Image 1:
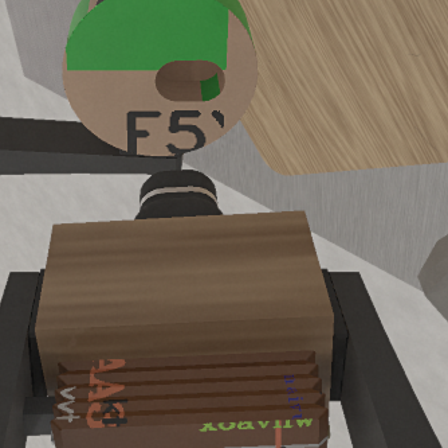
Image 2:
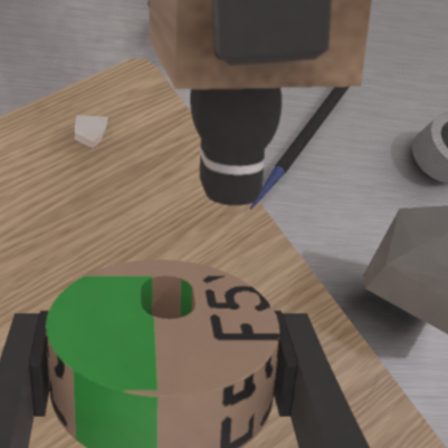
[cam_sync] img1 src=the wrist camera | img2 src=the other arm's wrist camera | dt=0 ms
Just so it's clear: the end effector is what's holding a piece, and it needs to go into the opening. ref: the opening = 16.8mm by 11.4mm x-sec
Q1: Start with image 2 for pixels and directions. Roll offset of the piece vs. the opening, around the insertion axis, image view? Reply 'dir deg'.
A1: ccw 3.9
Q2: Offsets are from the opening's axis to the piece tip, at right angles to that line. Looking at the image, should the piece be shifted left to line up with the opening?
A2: Yes
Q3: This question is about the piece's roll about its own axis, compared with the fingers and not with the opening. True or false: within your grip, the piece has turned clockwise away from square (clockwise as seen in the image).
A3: False
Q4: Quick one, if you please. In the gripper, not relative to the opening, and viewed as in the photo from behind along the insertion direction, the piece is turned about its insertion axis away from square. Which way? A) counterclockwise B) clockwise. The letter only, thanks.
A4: A
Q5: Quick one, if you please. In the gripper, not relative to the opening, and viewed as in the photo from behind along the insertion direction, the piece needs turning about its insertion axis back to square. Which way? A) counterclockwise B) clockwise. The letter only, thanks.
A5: B
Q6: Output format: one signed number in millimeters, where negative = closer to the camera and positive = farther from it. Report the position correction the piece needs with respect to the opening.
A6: 2
